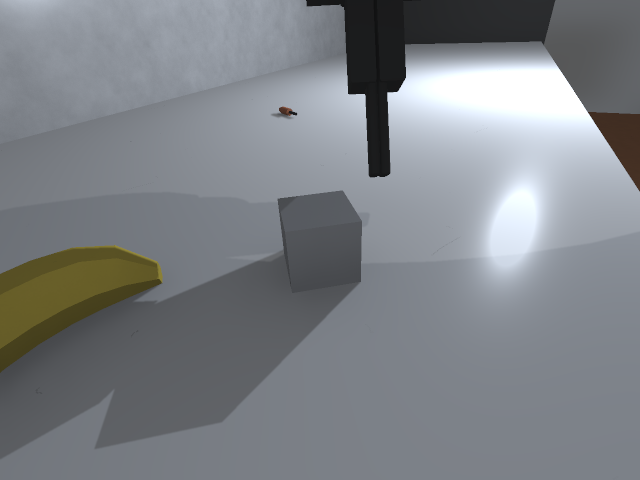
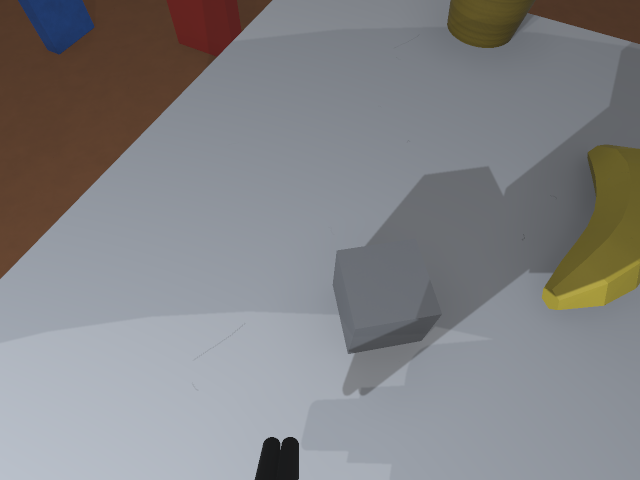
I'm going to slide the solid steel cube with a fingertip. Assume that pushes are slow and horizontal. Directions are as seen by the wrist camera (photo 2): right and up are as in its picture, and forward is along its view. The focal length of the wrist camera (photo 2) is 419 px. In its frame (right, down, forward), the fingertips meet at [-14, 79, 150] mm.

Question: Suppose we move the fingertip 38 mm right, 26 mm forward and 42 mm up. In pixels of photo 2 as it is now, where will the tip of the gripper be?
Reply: [377, 327]

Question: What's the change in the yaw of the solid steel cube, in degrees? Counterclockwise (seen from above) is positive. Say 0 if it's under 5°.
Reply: 0

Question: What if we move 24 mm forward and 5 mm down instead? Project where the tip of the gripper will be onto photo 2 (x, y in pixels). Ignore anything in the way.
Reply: [286, 440]

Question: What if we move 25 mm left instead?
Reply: [210, 459]

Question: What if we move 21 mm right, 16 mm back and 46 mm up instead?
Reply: [343, 341]
